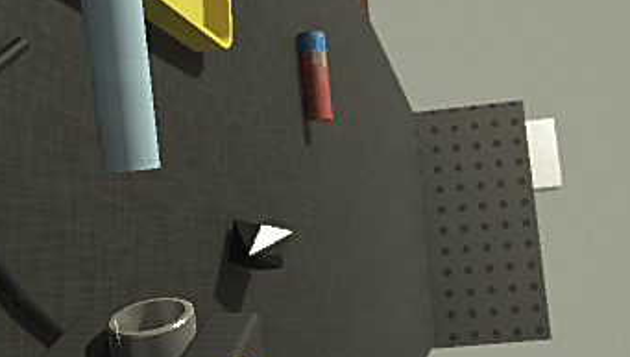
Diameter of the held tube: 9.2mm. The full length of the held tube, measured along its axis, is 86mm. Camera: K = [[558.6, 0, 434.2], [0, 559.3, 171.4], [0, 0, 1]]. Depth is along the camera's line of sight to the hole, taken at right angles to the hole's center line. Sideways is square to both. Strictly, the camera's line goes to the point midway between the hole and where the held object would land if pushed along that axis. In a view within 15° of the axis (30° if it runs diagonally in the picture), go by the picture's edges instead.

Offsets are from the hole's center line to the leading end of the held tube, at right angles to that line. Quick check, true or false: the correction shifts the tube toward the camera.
True
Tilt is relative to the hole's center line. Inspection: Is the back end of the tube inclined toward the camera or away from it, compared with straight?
The back end is inclined 9° away from the camera.
